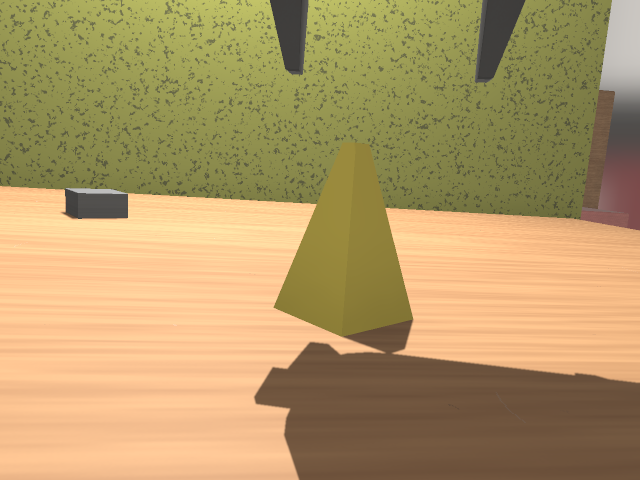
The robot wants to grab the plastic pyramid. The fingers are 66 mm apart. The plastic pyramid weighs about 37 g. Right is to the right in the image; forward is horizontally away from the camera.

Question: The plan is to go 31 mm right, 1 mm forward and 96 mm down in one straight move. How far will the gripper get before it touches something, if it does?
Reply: About 54 mm
